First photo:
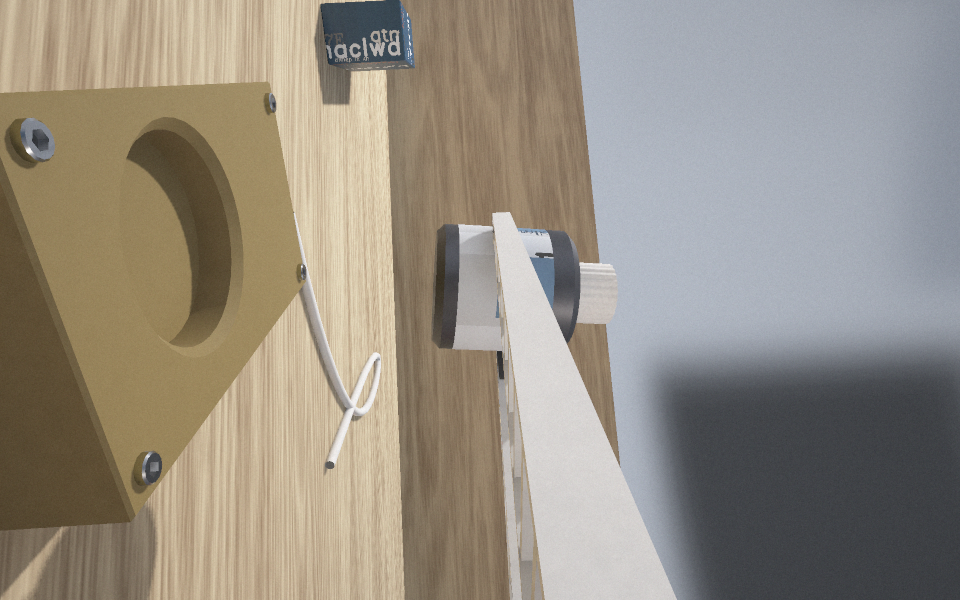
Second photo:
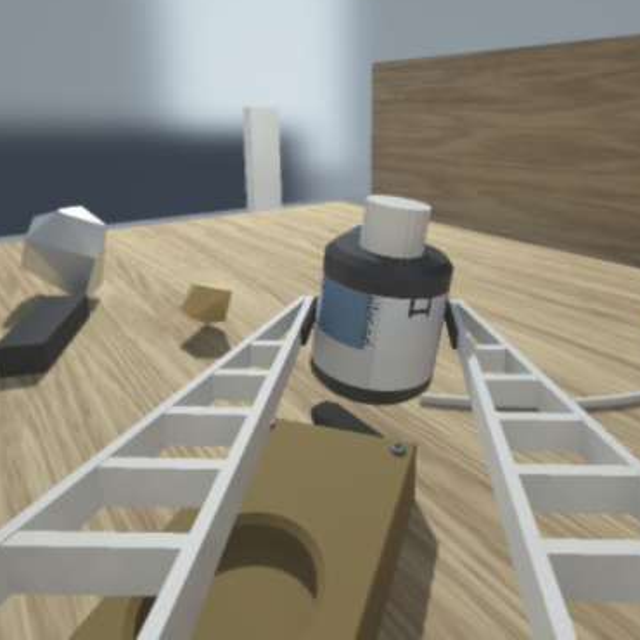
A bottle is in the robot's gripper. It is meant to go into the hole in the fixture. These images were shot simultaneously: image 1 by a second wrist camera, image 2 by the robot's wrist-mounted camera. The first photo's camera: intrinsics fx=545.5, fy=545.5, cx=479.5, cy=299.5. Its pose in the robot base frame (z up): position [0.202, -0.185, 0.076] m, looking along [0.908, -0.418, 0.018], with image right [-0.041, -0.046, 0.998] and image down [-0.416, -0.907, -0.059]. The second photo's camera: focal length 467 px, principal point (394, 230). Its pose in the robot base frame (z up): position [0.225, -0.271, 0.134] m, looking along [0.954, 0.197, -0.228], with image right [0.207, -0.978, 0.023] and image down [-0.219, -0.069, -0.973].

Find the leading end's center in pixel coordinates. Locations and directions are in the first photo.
(434, 285)

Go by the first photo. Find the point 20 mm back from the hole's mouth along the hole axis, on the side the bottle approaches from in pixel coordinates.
(298, 234)

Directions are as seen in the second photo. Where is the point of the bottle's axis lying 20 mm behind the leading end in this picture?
(381, 305)

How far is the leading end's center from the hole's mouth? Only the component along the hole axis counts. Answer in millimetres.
43.3 mm

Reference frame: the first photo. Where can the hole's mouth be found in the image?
(194, 240)

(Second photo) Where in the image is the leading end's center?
(370, 373)

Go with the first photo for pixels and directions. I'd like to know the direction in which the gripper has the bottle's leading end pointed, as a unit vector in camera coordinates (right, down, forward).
[-0.99, -0.05, -0.11]

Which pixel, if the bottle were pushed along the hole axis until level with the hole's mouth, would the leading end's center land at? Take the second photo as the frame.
(368, 506)

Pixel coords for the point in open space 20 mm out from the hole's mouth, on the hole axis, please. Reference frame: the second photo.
(225, 519)

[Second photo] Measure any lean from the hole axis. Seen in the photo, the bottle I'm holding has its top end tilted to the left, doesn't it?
No

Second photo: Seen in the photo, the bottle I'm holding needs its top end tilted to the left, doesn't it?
Yes

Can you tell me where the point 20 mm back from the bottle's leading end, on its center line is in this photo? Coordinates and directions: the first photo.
(508, 289)

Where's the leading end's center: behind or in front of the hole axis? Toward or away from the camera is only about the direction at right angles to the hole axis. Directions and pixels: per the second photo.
behind

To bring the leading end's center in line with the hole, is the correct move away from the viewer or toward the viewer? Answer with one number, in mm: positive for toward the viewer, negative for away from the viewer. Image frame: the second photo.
+18.6

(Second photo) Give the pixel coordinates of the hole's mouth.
(230, 588)

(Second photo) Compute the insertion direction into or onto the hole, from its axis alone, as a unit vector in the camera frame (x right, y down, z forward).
[-0.02, 0.97, 0.23]

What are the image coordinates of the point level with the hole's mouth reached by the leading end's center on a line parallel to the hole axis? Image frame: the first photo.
(271, 295)

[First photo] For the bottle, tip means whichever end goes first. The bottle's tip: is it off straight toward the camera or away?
Toward, by 5°.

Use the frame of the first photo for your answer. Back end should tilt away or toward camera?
toward
